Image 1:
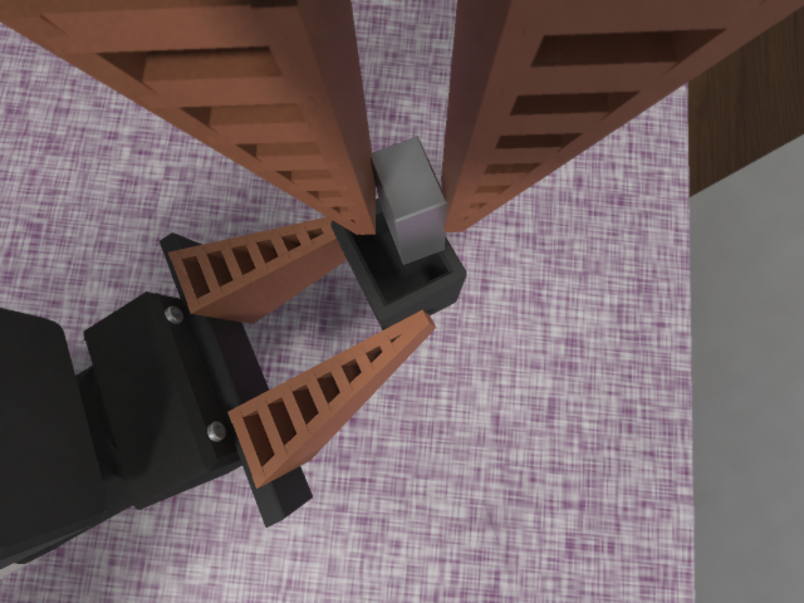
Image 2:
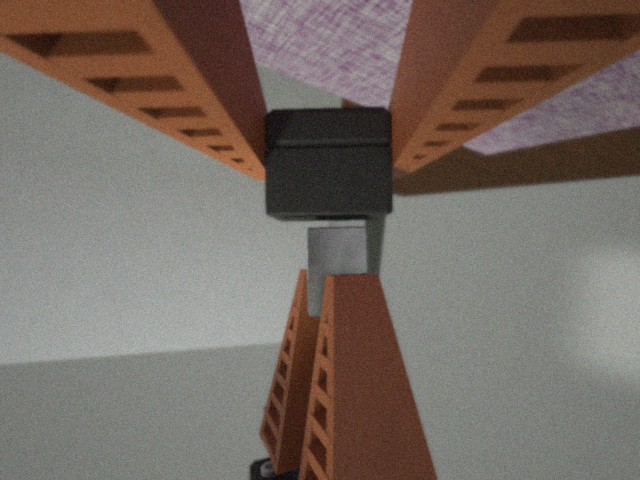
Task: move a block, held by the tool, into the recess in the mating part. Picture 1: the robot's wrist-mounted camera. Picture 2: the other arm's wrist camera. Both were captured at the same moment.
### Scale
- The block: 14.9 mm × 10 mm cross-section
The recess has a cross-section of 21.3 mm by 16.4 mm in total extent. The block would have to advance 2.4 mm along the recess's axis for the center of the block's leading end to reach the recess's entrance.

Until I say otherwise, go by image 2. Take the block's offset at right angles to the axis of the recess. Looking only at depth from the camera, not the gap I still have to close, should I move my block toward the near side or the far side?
Toward the near side.

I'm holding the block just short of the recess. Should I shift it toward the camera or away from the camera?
I should shift it toward the camera.

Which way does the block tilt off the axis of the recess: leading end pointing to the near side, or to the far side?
Far side

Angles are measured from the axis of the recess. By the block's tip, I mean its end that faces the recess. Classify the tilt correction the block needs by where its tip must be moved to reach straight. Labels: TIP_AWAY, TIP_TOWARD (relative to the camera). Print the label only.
TIP_TOWARD

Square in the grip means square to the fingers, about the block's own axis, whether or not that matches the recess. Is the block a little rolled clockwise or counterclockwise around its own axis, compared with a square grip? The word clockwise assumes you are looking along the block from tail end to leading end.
Counterclockwise

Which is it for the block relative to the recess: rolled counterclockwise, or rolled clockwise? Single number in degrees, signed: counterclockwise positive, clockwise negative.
-7

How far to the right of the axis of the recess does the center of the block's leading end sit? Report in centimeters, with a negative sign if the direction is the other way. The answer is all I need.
0.13

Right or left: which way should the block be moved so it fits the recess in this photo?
left
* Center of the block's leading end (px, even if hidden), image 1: (412,230)
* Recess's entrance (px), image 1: (397,247)
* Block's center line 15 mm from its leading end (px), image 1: (408,197)
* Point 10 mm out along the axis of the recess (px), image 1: (394,229)
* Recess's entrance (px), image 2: (328,218)
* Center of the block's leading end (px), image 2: (333,228)
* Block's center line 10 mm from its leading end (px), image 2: (335,265)
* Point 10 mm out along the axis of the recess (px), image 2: (329,257)
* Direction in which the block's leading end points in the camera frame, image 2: [-0.03, -1.00, 0.04]
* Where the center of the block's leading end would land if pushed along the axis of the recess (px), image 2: (333,219)
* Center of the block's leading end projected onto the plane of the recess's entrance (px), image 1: (412,234)

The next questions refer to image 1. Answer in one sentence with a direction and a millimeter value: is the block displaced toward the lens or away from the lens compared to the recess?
It is displaced 3.1 mm away from the lens.

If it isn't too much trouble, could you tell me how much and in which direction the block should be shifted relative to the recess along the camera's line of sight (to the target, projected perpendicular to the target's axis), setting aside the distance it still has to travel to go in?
3.1 mm toward the camera
